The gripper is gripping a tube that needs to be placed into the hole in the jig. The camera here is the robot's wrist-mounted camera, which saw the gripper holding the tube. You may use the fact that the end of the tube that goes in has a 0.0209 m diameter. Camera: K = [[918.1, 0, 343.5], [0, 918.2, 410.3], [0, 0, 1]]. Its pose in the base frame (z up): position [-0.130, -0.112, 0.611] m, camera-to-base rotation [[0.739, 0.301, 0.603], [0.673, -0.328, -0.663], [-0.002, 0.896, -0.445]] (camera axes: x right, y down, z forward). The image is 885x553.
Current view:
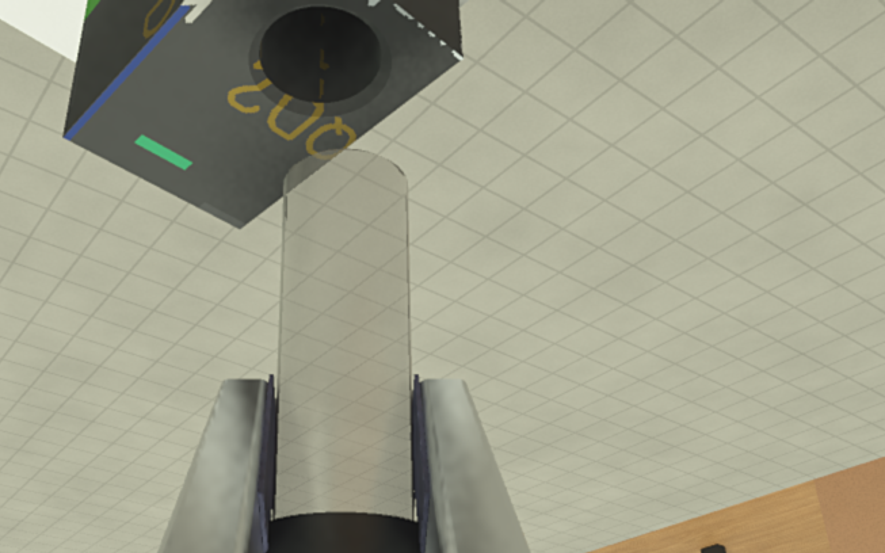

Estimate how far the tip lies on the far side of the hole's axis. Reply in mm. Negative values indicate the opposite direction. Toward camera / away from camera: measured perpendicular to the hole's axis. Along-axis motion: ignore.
-1.5
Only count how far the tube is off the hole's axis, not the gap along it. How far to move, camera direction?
1.5 mm away from the camera.
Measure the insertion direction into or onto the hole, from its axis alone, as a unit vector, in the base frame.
[0.00, 0.00, -1.00]
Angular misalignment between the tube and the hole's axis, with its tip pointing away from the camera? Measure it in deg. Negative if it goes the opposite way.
-6.2
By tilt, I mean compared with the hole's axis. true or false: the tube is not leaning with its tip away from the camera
true
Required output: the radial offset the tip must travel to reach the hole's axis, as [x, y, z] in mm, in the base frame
[-2.5, -4.3, 0.0]
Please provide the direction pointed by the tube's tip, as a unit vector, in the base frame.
[-0.07, 0.08, -0.99]
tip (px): (345, 182)
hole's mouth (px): (320, 64)
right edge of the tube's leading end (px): (401, 183)
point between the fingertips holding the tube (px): (343, 406)
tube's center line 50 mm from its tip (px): (343, 468)
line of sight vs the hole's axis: 43.0°
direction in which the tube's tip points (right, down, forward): [0.01, -0.94, 0.34]
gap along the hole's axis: 28.9 mm
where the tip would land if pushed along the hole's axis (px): (346, 58)
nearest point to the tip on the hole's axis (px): (318, 188)
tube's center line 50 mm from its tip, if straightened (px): (345, 455)
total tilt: 6.2°
